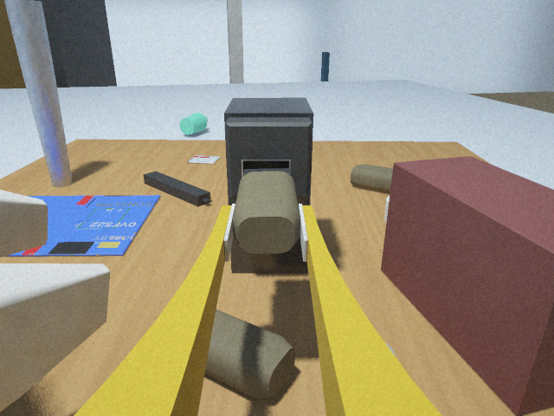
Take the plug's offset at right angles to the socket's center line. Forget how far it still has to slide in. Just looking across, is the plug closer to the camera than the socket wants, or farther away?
farther away
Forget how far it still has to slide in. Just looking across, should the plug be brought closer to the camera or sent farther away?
closer
